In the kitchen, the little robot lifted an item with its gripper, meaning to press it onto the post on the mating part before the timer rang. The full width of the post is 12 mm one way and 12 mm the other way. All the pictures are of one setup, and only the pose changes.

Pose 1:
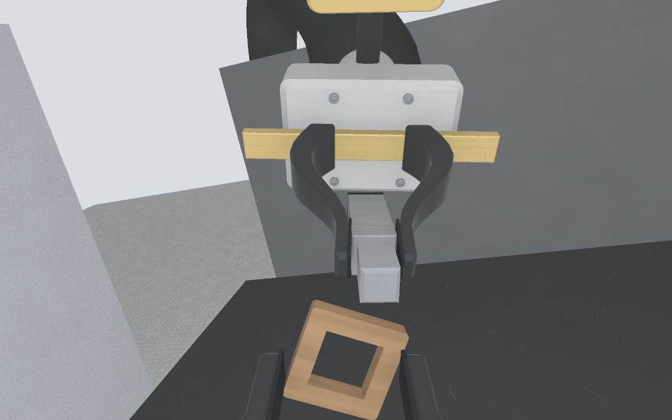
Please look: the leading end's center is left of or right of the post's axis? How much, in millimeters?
12 mm left
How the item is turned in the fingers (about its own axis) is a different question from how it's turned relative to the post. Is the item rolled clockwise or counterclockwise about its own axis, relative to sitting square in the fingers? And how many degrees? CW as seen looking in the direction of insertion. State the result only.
19 degrees clockwise
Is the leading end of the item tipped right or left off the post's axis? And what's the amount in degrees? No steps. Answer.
4 degrees left
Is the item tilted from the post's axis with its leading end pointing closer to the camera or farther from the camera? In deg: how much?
8 degrees farther
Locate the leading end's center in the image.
(344, 355)
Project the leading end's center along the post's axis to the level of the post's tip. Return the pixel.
(342, 297)
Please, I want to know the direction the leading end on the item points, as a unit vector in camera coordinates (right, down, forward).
[-0.06, -0.20, 0.98]

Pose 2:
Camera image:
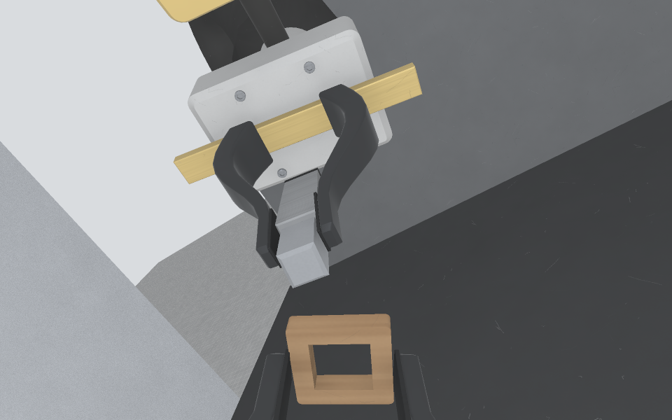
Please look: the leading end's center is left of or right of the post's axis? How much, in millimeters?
11 mm right
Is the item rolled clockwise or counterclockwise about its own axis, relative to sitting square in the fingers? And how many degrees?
5 degrees counterclockwise
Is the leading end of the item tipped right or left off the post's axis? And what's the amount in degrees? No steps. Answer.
6 degrees right
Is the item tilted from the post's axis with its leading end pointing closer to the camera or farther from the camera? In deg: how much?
4 degrees closer
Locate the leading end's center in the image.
(342, 353)
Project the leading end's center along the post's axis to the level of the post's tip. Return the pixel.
(338, 291)
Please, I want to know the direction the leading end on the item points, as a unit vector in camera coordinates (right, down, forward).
[0.07, -0.43, 0.90]

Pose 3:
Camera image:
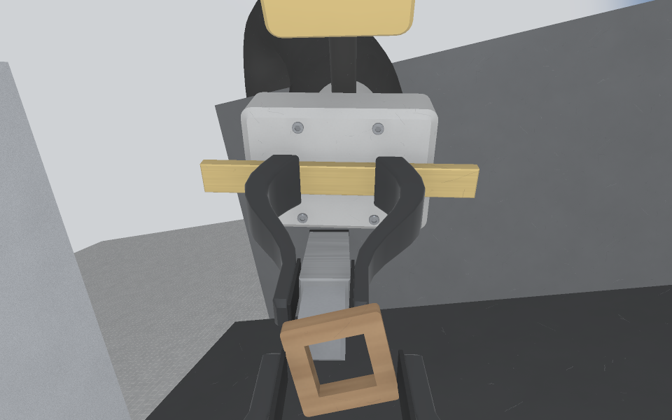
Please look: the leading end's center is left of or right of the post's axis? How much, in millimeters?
5 mm right
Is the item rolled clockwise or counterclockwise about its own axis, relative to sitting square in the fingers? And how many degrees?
13 degrees counterclockwise
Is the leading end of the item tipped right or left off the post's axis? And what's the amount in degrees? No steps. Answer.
0 degrees
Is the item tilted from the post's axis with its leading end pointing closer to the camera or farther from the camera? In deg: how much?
0 degrees
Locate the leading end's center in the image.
(341, 354)
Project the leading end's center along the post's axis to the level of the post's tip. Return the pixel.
(341, 346)
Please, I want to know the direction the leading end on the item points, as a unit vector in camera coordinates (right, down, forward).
[0.01, -0.26, 0.97]

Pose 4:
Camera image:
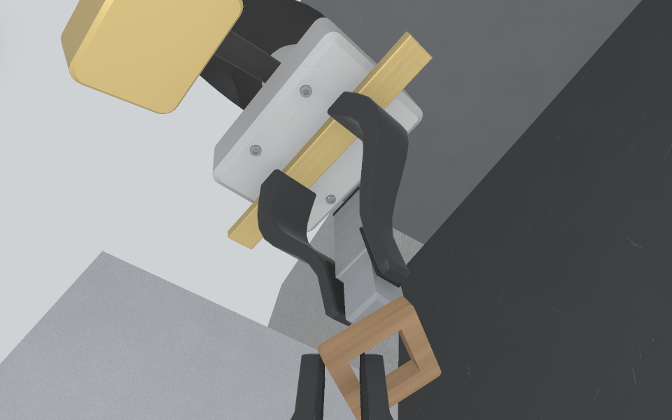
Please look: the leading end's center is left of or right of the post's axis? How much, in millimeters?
1 mm left
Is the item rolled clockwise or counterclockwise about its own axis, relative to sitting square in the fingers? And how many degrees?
24 degrees counterclockwise
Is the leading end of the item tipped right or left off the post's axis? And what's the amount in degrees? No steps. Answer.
18 degrees left
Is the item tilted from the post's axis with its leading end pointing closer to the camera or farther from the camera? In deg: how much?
3 degrees farther
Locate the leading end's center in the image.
(377, 354)
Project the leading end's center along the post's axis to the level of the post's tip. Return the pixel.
(373, 324)
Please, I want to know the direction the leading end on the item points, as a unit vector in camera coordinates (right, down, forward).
[-0.32, -0.29, 0.90]
